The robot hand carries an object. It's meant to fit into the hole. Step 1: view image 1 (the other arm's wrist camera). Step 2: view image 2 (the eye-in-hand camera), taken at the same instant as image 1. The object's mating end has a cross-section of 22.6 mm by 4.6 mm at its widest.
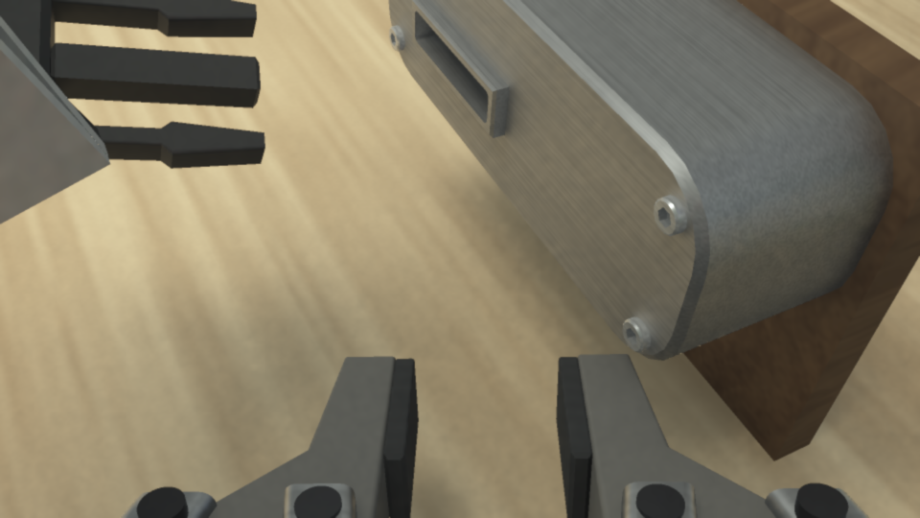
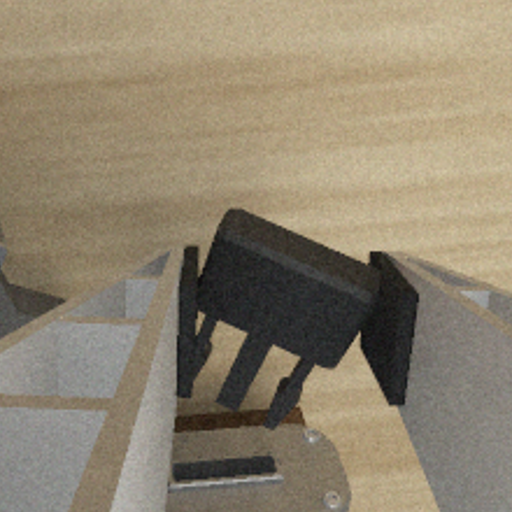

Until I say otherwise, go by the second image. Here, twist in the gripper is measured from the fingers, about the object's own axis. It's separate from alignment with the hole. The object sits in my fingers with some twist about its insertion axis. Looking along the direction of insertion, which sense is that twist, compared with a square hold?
Clockwise
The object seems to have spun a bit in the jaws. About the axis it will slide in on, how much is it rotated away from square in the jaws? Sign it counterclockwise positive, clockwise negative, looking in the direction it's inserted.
-19°
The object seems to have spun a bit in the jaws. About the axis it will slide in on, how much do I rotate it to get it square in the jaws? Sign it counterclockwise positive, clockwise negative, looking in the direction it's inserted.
19°
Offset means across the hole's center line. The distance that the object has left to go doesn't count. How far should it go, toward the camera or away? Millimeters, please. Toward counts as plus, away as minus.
-4.9 mm
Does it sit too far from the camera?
No.
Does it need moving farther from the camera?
Yes.
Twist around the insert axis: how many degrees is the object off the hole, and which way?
27°, clockwise
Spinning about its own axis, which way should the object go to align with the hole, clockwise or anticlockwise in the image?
It should go anticlockwise.
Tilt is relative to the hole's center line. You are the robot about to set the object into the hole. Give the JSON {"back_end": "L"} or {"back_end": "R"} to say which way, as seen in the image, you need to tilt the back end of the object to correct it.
{"back_end": "L"}
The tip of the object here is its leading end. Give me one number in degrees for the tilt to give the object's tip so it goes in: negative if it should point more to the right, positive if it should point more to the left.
-13°
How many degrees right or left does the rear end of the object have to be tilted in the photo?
13° left.
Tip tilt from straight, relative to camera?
10° away from the camera.
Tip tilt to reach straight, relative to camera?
10° toward the camera.
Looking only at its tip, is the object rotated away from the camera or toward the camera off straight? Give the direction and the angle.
Away from the camera, 10°
